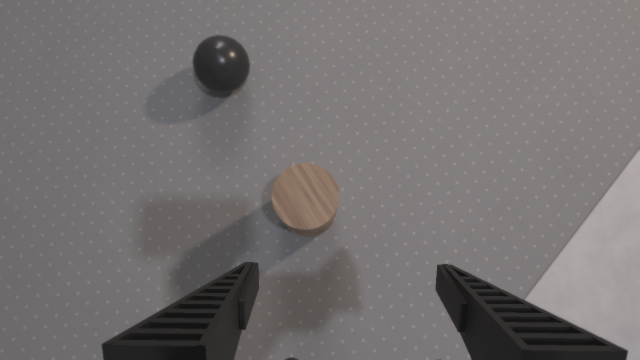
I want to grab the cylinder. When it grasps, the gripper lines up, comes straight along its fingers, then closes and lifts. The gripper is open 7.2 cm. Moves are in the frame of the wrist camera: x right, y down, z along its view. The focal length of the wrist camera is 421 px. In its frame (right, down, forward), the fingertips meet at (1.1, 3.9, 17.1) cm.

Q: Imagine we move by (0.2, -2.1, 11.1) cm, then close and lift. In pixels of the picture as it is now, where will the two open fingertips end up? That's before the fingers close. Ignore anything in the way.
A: (286, 207) and (393, 208)

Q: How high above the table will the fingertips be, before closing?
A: 4.1 cm

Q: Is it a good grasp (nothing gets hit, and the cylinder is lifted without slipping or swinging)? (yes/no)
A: no

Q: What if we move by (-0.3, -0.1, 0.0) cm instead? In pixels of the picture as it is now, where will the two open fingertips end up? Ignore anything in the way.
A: (252, 272) and (429, 274)

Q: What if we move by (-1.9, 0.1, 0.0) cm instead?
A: (211, 277) and (388, 279)
